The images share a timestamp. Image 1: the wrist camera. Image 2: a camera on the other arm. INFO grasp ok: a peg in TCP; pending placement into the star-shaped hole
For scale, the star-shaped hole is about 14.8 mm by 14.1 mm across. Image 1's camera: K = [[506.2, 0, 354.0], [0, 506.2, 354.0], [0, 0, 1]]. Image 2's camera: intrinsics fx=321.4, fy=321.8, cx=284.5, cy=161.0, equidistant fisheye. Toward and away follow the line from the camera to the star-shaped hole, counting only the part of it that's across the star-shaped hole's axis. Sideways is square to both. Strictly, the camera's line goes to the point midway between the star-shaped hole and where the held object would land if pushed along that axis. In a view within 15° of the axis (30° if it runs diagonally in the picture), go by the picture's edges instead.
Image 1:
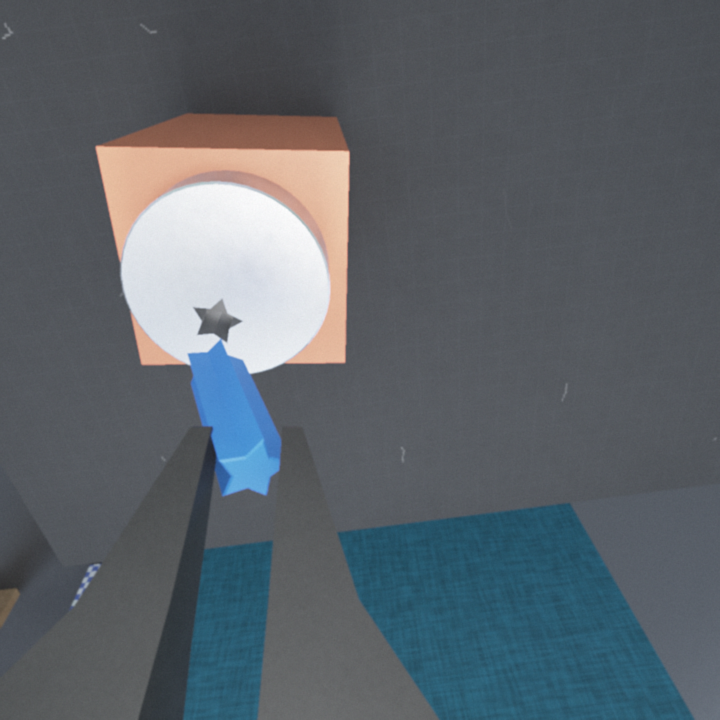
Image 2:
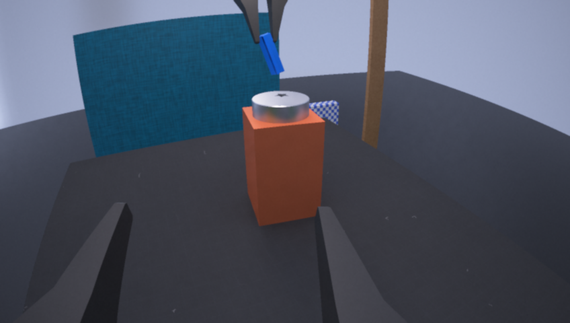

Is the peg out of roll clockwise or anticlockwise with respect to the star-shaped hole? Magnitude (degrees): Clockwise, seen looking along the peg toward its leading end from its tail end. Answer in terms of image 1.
1° clockwise
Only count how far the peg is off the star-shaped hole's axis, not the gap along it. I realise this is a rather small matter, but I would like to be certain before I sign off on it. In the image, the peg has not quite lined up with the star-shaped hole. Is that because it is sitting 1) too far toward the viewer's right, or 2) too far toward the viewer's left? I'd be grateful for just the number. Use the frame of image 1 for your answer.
1
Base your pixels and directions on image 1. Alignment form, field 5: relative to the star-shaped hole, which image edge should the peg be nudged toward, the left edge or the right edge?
Left edge
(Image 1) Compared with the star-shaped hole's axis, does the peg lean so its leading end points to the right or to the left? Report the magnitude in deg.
18° left
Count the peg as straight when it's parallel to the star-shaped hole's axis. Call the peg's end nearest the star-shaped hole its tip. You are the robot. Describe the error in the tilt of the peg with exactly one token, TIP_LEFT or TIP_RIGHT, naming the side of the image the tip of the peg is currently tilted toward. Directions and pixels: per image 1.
TIP_LEFT
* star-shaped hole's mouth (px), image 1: (216, 321)
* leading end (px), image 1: (213, 363)
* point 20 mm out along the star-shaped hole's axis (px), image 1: (203, 355)
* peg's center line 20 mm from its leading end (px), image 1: (229, 407)
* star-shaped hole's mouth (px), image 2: (281, 95)
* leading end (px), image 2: (278, 72)
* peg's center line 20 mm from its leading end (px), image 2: (271, 54)
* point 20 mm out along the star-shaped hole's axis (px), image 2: (281, 76)
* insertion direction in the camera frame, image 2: [0.01, 0.89, 0.45]
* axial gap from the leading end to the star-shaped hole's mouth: 24.2 mm
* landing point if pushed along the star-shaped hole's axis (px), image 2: (278, 95)
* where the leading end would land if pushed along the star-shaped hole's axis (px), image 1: (228, 321)
